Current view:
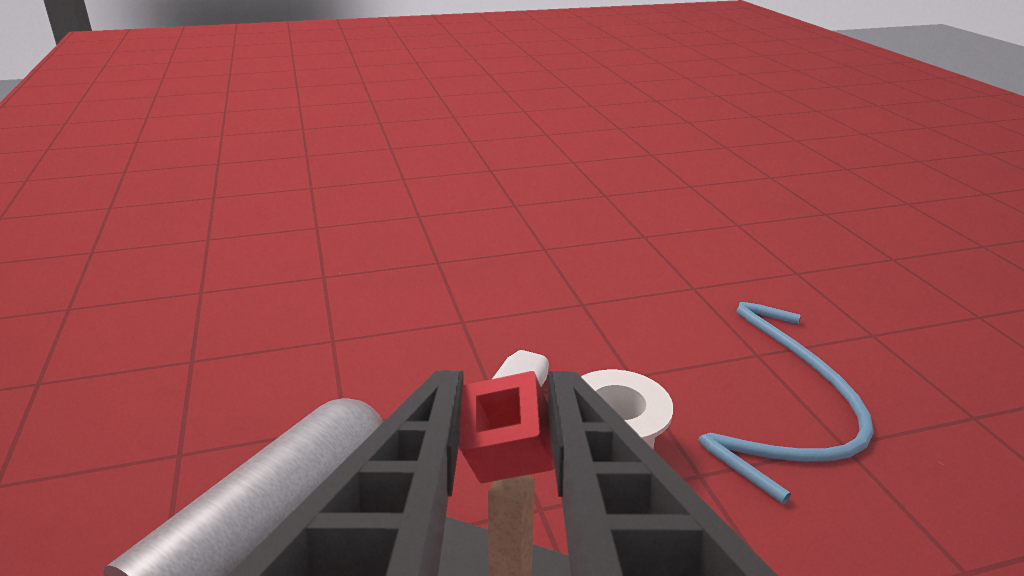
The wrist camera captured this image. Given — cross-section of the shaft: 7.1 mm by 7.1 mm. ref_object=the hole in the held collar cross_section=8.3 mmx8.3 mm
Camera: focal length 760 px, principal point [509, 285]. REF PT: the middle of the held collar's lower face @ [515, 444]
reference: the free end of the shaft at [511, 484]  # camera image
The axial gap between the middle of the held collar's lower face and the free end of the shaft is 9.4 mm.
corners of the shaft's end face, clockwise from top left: [501, 467], [534, 477], [522, 502], [487, 491]
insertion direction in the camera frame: [-0.01, 0.86, 0.51]
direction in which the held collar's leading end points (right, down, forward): [0.28, 0.69, 0.67]
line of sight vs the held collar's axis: 37°
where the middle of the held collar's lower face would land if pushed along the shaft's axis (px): [514, 480]
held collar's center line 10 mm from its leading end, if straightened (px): [516, 403]
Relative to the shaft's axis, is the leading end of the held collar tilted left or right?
right
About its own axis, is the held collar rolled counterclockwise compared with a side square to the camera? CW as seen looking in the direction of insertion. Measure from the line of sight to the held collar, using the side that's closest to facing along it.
no
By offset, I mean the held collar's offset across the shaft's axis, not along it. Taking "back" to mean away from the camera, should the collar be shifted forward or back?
forward
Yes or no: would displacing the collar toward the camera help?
Yes
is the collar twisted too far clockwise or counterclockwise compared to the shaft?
counterclockwise
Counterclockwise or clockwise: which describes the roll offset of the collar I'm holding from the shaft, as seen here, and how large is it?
Counterclockwise, 22°.
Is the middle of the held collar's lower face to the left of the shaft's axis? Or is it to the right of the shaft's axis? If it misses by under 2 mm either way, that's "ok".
ok
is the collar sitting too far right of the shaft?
yes
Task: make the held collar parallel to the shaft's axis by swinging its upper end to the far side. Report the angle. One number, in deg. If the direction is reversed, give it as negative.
14
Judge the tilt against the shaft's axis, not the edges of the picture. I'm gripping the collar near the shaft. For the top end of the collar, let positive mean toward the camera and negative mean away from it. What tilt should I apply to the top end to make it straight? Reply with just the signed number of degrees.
-14
